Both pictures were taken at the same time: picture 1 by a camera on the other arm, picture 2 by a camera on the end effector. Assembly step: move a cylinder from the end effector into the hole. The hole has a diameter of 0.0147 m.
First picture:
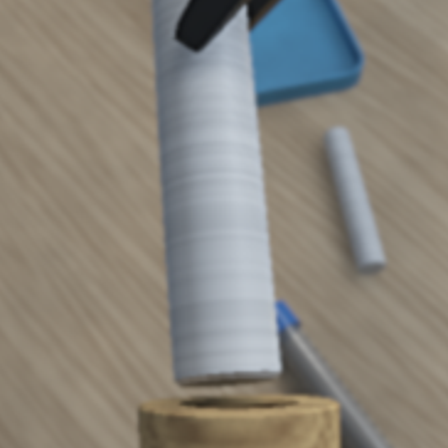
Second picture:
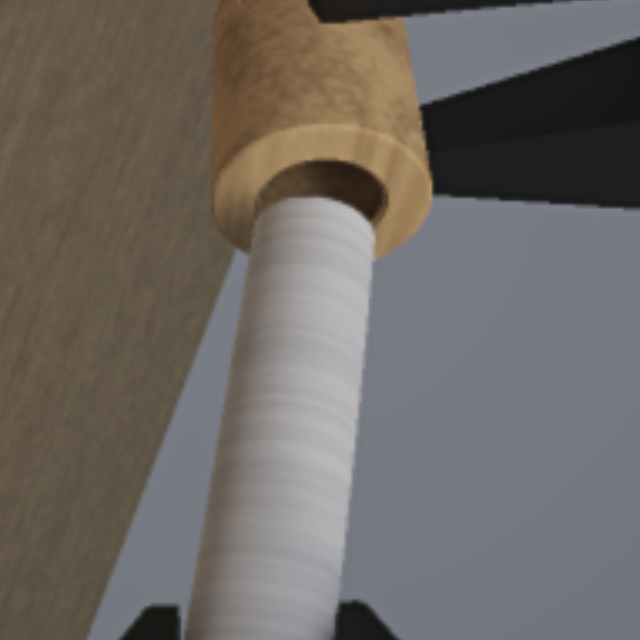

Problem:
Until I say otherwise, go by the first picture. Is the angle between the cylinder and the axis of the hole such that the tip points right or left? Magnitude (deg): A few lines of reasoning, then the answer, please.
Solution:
Tip at (227, 382)
30 mm back along its center line: (210, 168)
If it were straight, that would be at (225, 159)
The difference has a component of 15.7 px left
At about 7.19 px/mm, that's 15.7 / 7.19 = 2.2 mm
Its back end leans asin(2.2 / 30) = 4° that way, so its tip points right
Final answer: 4° right

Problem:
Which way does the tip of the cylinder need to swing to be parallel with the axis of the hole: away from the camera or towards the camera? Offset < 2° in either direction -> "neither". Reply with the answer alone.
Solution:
Away
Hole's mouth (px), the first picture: (238, 403)
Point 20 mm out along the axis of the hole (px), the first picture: (237, 252)
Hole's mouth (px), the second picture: (322, 205)
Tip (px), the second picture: (314, 229)
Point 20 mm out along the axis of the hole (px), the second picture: (332, 344)
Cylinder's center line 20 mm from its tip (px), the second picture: (295, 376)
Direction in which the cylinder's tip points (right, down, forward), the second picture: [0.13, -0.77, 0.63]
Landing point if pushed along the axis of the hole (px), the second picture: (313, 212)
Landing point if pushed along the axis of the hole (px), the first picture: (227, 402)
